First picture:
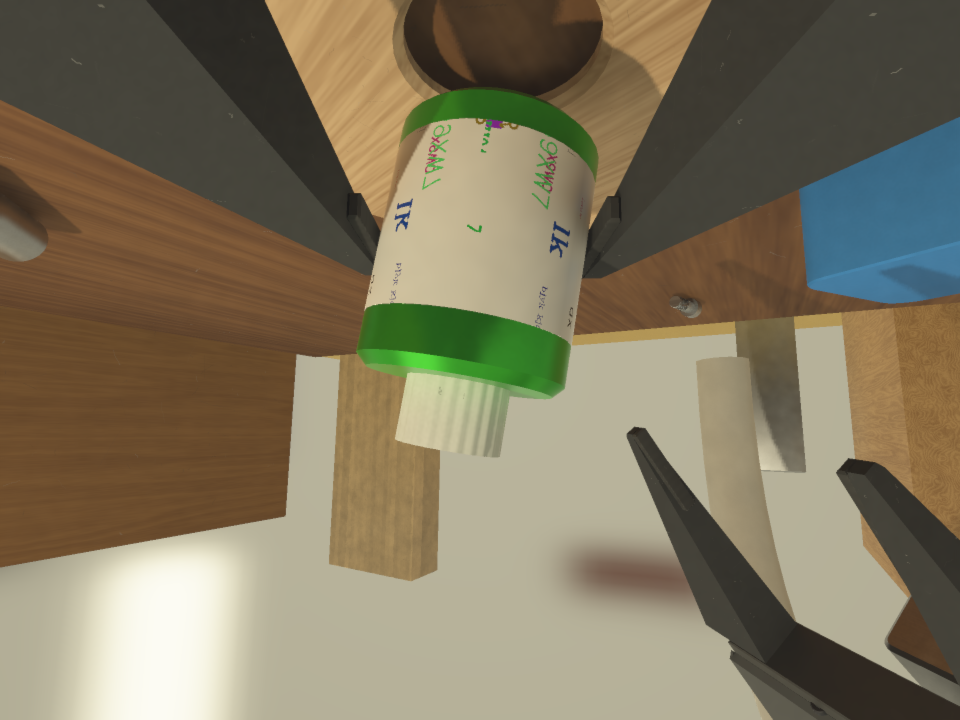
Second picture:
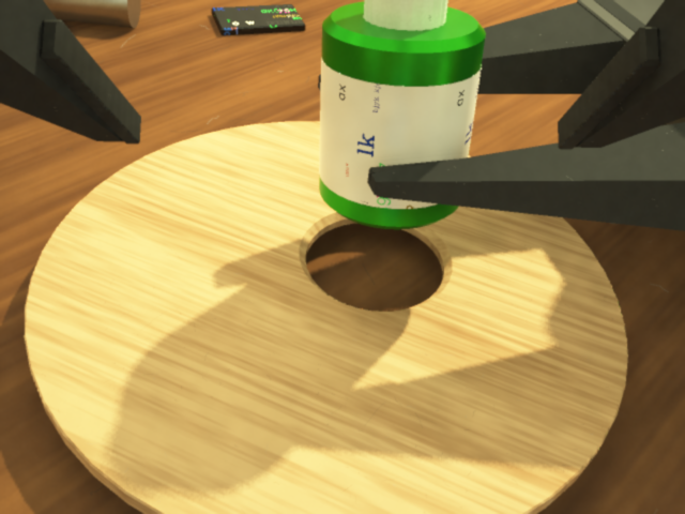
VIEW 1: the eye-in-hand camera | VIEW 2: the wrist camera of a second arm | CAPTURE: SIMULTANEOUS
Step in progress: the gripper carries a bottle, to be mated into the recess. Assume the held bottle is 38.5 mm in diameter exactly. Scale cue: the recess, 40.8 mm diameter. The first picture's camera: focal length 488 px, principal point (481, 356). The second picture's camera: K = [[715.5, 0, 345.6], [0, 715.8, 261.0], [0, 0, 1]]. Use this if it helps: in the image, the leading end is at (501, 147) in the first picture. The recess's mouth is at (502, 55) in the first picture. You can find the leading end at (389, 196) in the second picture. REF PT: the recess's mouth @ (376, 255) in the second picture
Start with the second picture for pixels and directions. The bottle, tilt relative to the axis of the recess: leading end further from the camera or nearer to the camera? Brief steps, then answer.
Leading end at (389, 196)
30 mm back along its center line: (398, 89)
If it were straight, that would be at (406, 98)
The difference has a component of 8.3 px further from the camera
At about 1.99 px/mm, that's 8.3 / 1.99 = 4.2 mm
Its back end leans asin(4.2 / 30) = 8° that way, so its leading end points nearer to the camera
Answer: nearer
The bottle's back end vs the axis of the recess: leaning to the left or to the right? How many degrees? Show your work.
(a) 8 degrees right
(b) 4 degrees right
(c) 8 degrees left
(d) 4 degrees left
Leading end at (389, 196)
30 mm back along its center line: (398, 89)
If it were straight, that would be at (406, 98)
The difference has a component of 8.9 px to the left
At about 4.08 px/mm, that's 8.9 / 4.08 = 2.2 mm
Its back end leans asin(2.2 / 30) = 4° that way, so its leading end points to the right
Answer: d
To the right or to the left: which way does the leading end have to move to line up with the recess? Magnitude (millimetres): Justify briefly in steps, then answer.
Leading end at (389, 196), recess at (376, 255)
Gap along the axis ≈ 21.3 mm
Pushed straight in, it lands at (380, 254)
Its miss has a component of 4.0 px to the right
Scale that way ≈ 3.44 px/mm
Offset = 4.0 / 3.44 = 1.2 mm
Answer: 1.2 mm left
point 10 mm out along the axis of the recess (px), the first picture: (501, 100)
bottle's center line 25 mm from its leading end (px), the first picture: (479, 268)
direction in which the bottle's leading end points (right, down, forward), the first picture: [0.17, -0.98, 0.13]
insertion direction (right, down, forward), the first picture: [0.01, -0.99, 0.14]
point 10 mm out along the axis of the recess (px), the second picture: (380, 229)
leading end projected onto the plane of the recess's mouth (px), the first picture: (501, 51)
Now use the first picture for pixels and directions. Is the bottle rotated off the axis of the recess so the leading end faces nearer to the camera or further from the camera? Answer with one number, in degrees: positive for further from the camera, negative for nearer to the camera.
0
